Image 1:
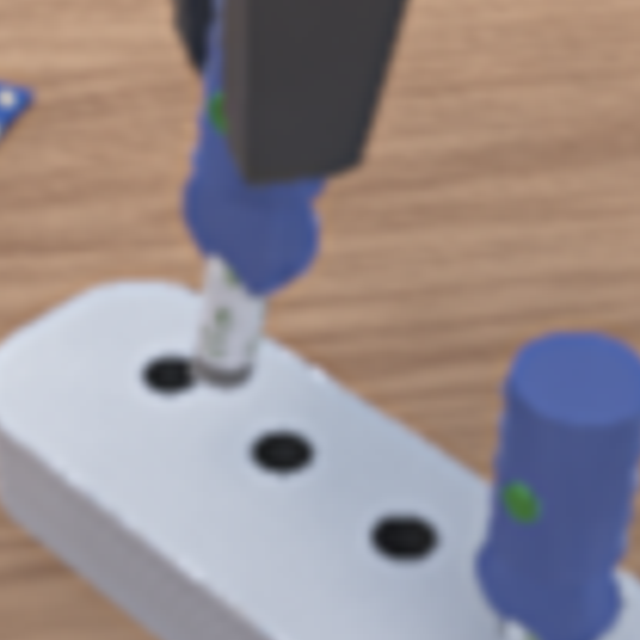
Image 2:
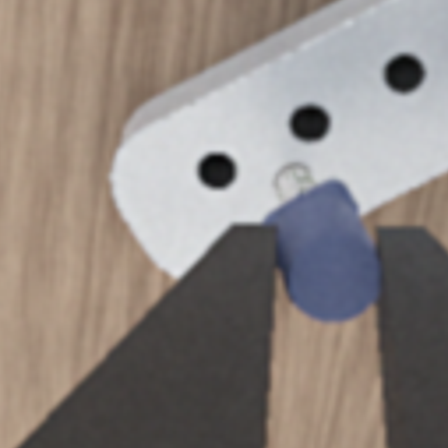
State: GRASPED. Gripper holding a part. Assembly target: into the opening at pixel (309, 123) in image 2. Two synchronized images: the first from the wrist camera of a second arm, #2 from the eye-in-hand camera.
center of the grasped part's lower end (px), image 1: [221, 370]
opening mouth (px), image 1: [282, 452]
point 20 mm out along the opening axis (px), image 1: [284, 302]
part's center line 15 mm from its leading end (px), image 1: [242, 260]
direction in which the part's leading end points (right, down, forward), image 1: [-0.10, 0.66, 0.75]
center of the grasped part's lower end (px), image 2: [293, 181]
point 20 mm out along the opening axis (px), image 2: [312, 171]
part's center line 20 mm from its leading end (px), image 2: [310, 219]
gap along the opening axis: 10.4 mm
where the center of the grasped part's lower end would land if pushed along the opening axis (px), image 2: [293, 156]
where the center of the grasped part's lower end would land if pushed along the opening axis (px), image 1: [223, 445]
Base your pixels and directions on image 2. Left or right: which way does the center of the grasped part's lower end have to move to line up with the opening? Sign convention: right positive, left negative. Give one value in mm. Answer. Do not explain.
+2.8
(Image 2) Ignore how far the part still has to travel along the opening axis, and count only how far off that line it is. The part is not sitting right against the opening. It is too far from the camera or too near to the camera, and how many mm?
Too far from the camera, by 5.5 mm.
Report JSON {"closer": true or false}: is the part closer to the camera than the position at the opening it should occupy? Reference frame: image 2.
{"closer": false}
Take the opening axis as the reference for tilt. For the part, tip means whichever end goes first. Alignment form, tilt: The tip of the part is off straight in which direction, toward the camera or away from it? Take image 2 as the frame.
The tip is off straight by 7° away from the camera.
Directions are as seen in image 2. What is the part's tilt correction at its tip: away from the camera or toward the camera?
The tip needs 7° toward the camera.
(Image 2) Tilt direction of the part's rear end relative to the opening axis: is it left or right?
right
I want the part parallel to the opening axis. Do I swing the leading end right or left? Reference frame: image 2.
right
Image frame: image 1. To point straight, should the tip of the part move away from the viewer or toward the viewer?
toward
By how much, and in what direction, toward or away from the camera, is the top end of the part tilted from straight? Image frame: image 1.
4° toward the camera
